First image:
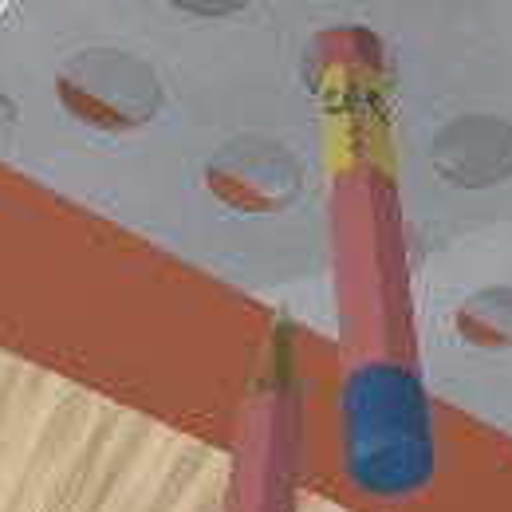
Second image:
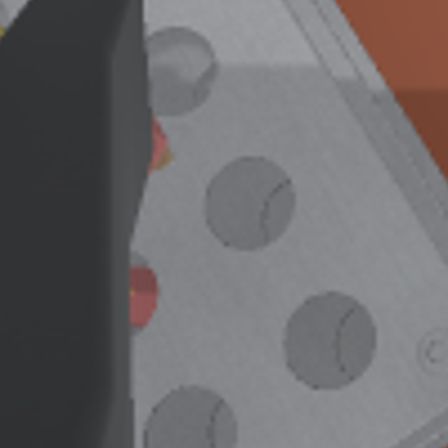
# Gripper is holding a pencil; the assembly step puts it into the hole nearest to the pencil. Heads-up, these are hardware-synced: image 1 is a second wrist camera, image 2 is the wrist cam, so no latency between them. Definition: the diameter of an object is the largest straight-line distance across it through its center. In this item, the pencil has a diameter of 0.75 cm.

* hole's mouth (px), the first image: (253, 174)
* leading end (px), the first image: (283, 305)
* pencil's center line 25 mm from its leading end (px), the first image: (265, 466)
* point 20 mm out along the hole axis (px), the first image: (256, 277)
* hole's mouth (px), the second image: (249, 203)
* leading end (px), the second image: (170, 161)
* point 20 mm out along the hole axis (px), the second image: (195, 188)
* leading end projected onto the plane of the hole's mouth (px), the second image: (234, 181)
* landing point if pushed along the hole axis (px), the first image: (278, 187)
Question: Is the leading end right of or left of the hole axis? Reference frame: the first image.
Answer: right
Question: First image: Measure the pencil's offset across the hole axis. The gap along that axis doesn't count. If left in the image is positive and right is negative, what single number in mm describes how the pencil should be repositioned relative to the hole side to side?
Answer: +3 mm
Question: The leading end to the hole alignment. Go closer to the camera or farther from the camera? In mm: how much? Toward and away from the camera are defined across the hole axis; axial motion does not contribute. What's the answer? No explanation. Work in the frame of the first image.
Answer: closer, 2 mm
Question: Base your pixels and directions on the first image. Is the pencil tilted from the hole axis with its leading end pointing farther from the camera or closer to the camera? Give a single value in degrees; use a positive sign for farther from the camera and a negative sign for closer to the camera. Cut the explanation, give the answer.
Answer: -2
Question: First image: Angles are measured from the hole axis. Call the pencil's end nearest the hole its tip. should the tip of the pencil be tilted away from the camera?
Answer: yes
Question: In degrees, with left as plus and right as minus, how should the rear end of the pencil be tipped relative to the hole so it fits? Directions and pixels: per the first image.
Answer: -5°
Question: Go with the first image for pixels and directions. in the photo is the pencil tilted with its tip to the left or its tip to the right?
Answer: right
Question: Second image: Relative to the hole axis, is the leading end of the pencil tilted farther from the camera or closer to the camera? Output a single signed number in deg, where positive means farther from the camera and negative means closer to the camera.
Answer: 6
